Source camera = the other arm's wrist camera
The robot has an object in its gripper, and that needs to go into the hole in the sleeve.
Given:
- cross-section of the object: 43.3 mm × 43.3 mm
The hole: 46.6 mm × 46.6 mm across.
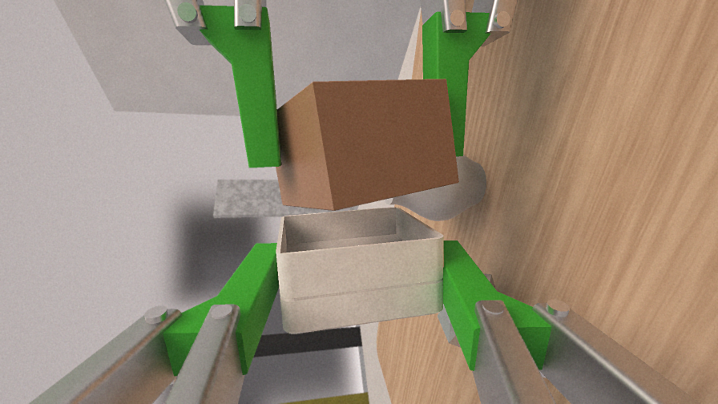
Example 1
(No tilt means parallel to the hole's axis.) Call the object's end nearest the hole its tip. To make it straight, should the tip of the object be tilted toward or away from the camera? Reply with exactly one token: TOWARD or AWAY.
AWAY
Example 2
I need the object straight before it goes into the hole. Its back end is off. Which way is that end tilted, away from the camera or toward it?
Away from the camera.
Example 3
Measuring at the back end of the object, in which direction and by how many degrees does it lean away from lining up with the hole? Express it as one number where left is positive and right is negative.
+6°
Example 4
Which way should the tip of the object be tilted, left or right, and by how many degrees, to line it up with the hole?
Left, 6 degrees
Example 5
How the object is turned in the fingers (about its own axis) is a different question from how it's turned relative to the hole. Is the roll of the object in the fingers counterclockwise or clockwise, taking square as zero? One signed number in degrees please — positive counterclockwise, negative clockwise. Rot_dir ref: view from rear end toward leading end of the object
19
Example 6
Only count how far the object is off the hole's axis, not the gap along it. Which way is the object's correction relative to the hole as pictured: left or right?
Left
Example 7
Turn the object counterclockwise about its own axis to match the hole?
No
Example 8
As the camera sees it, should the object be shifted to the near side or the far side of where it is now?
the far side
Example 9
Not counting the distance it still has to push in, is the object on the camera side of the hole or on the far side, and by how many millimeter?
On the camera side, 3 mm.
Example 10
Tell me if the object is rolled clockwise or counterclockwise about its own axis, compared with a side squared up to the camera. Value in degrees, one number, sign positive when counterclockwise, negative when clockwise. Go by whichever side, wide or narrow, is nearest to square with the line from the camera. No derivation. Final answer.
30
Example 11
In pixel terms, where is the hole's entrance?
(350, 225)
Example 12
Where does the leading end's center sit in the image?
(364, 195)
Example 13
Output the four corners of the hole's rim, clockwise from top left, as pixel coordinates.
(284, 216), (395, 207), (442, 237), (280, 253)
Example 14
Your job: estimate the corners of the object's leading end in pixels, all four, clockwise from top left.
(282, 205), (382, 185), (459, 182), (334, 211)
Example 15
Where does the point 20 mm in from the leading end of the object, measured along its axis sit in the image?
(354, 135)
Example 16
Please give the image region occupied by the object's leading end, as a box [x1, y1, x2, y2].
[282, 182, 459, 211]
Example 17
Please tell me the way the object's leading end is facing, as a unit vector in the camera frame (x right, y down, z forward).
[0.15, 0.98, 0.11]
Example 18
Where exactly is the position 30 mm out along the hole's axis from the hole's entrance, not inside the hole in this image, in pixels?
(346, 137)
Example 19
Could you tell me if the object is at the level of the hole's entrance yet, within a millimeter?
No
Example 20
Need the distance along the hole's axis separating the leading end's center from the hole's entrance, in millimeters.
11
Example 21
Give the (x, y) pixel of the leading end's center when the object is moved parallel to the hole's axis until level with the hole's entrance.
(365, 226)
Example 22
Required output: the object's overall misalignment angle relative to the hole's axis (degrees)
8
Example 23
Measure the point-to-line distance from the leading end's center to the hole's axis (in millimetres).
6
